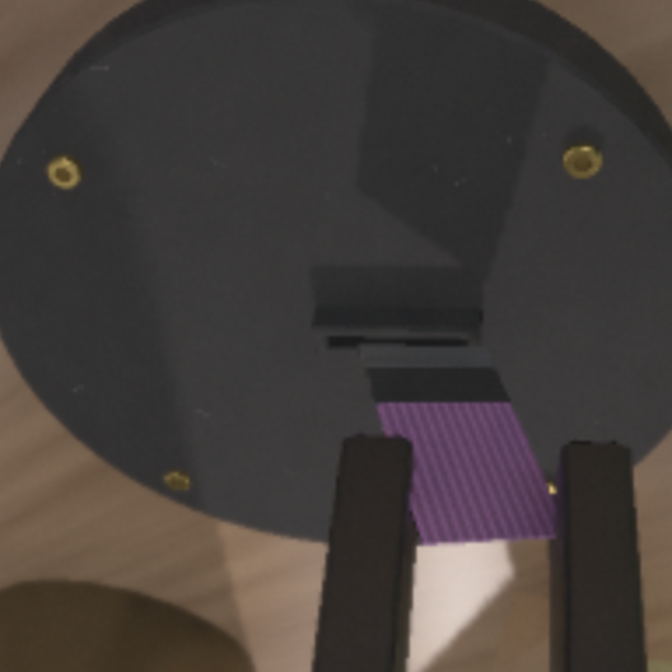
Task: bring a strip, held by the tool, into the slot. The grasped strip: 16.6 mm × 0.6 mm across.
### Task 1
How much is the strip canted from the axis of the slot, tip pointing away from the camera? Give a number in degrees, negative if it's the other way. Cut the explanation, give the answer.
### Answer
4
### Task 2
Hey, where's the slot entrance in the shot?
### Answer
(396, 344)
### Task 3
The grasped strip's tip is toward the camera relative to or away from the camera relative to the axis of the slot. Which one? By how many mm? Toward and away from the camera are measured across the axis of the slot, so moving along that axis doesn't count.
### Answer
toward, 2 mm
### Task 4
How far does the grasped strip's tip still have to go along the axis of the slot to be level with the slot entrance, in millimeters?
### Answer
3 mm
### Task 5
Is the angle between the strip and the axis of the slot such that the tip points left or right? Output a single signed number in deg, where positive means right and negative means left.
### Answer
-18
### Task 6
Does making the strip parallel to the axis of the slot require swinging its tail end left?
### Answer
yes
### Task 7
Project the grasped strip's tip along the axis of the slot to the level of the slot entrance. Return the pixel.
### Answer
(424, 333)
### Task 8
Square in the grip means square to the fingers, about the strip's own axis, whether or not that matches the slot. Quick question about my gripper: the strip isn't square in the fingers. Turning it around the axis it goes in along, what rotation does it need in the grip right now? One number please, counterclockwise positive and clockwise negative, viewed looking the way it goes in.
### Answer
16°
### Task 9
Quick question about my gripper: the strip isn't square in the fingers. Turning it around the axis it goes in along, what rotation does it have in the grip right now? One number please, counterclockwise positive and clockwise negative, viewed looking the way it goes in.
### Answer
-16°
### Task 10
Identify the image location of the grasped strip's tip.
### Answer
(423, 347)
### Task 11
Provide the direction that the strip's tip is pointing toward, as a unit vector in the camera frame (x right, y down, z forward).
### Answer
[-0.26, -0.78, 0.57]
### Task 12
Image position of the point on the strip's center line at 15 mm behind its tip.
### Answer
(457, 435)
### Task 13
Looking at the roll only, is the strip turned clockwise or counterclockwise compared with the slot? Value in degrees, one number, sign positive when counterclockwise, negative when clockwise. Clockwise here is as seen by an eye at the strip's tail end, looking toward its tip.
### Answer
-16
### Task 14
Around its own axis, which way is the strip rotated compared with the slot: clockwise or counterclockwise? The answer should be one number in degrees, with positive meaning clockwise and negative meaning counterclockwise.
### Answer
16
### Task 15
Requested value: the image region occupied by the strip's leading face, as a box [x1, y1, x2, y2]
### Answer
[358, 345, 485, 351]
